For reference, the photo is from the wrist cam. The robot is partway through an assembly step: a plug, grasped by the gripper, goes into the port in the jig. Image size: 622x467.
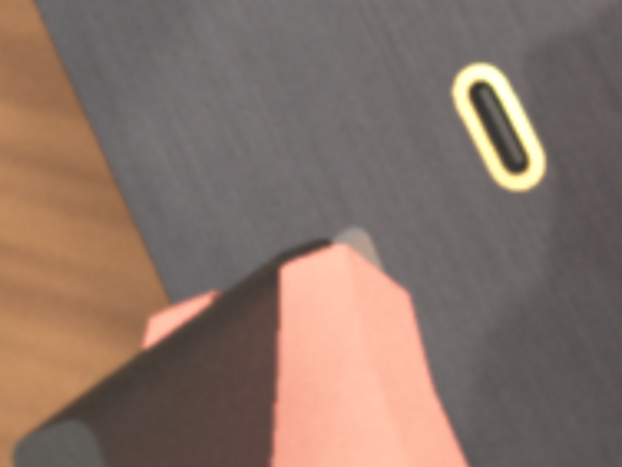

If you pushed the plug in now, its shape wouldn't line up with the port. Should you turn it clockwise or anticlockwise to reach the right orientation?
Turn it anticlockwise.
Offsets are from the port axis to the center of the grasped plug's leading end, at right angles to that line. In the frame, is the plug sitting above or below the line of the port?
Below
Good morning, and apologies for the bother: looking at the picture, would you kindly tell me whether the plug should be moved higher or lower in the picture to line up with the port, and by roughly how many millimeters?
Higher, by 3.7 mm
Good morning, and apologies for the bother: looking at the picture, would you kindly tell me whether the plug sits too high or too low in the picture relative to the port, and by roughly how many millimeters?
Too low, by 3.7 mm
